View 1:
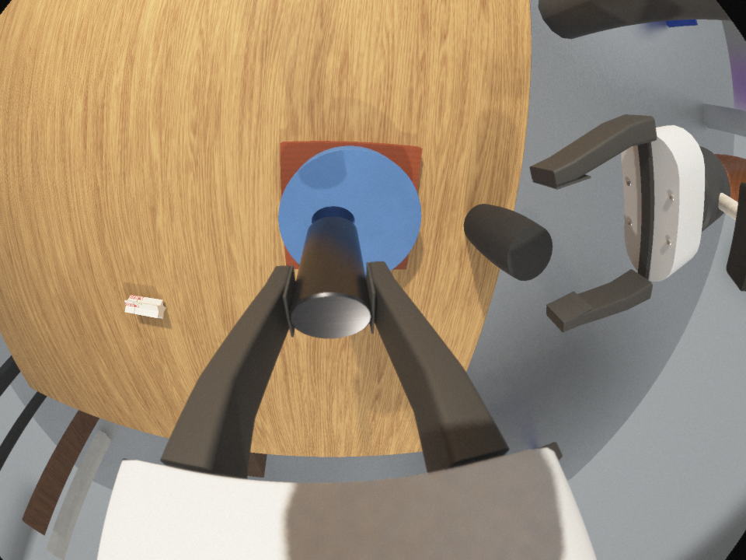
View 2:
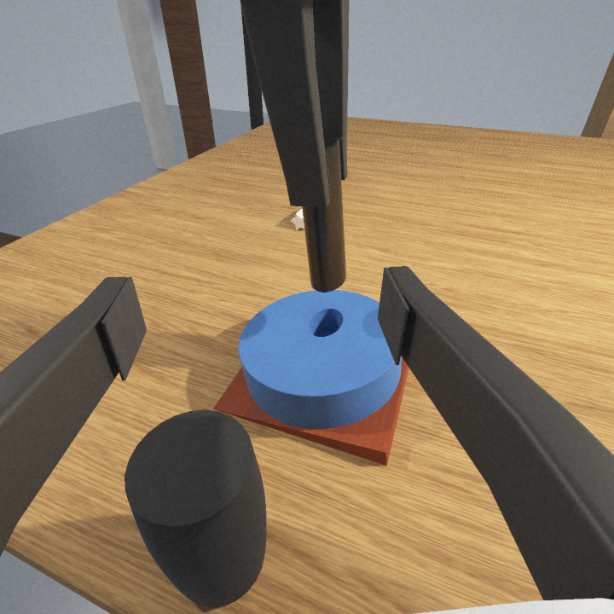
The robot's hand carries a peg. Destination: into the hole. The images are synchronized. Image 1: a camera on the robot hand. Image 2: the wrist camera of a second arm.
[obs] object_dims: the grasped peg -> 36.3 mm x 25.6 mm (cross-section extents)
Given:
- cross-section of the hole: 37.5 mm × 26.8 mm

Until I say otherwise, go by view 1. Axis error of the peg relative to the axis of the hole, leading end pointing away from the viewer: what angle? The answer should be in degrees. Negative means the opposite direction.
0

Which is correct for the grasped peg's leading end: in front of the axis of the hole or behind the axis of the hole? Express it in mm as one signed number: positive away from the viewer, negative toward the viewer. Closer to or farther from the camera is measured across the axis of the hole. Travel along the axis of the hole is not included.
-5

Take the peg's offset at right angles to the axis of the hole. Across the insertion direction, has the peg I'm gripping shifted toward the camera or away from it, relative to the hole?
It has shifted toward the camera.

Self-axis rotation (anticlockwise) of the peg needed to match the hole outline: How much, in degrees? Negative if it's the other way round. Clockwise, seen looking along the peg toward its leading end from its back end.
-3

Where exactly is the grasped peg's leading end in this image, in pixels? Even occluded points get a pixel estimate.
[332, 232]

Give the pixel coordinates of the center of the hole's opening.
[333, 221]

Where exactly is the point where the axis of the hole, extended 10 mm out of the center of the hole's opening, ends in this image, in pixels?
[333, 225]

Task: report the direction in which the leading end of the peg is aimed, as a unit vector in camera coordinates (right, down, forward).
[-0.09, -0.54, 0.84]

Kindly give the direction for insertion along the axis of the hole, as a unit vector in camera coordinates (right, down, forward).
[-0.09, -0.54, 0.84]

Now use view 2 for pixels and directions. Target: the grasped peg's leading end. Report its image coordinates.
[328, 279]

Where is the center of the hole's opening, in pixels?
[325, 322]

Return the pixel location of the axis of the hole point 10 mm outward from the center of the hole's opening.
[324, 312]

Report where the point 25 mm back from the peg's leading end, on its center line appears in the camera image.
[326, 249]

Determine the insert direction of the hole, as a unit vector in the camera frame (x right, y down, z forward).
[0.10, 0.82, 0.57]

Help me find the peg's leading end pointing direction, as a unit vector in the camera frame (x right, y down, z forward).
[0.10, 0.82, 0.57]

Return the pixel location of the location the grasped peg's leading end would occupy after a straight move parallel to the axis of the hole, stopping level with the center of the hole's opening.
[332, 322]

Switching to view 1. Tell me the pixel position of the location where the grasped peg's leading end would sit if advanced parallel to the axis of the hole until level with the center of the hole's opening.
[332, 215]
